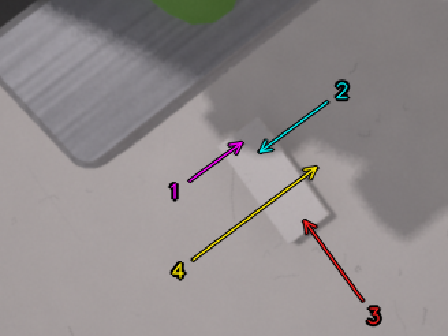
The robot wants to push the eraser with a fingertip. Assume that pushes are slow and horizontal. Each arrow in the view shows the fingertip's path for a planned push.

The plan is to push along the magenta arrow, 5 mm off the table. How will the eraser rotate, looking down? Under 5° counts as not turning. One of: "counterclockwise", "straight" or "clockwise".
clockwise
